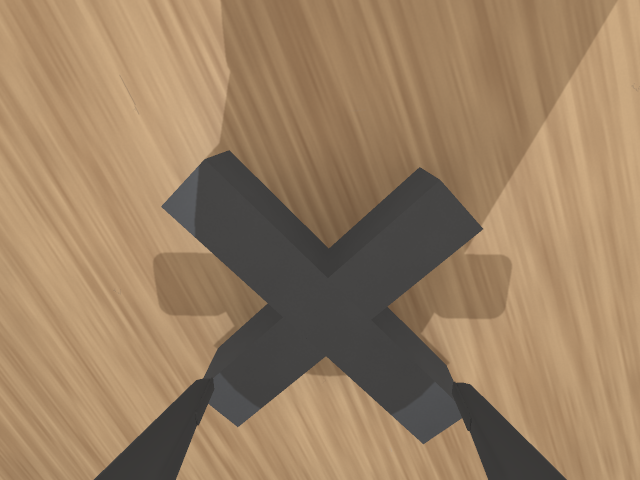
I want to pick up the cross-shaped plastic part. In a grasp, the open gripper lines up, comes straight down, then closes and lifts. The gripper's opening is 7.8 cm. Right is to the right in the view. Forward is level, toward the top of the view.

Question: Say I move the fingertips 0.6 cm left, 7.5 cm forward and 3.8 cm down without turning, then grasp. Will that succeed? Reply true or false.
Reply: false
